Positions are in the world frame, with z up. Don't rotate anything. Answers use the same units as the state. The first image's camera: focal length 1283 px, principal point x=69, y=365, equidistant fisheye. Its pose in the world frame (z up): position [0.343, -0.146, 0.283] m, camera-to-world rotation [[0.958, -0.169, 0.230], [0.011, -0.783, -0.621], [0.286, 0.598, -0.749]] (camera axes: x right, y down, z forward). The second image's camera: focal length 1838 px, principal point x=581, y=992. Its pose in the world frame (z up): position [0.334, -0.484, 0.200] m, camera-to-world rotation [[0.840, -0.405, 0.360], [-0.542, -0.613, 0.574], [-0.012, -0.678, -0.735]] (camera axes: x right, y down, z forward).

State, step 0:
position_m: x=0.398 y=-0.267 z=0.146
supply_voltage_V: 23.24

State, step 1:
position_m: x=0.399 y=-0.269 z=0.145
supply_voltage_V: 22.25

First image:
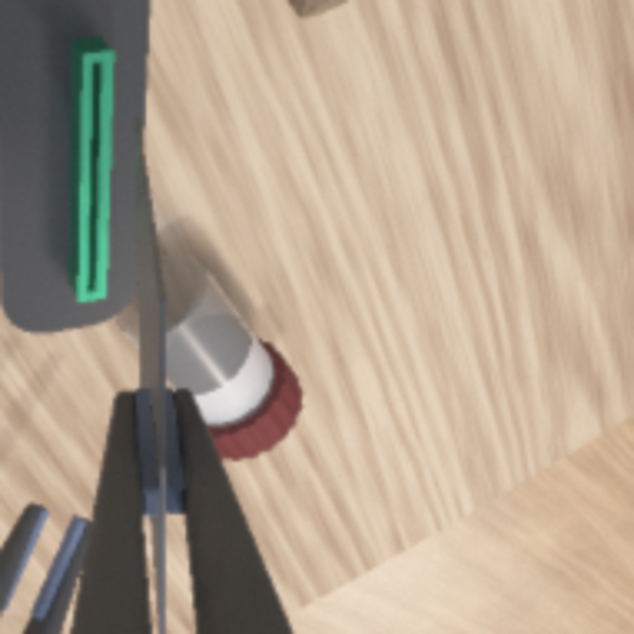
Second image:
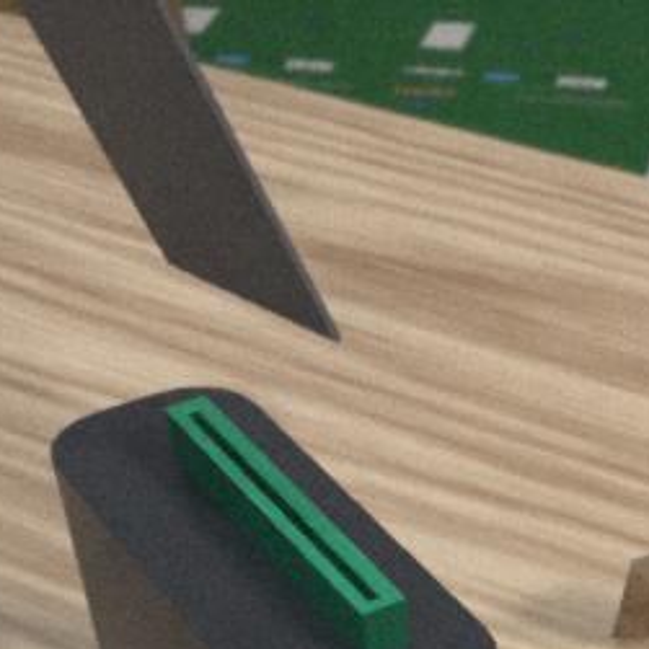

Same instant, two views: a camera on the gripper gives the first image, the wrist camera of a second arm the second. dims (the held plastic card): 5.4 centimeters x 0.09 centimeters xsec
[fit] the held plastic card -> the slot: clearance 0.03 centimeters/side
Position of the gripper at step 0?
x=0.398 y=-0.267 z=0.146

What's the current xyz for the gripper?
x=0.399 y=-0.269 z=0.145
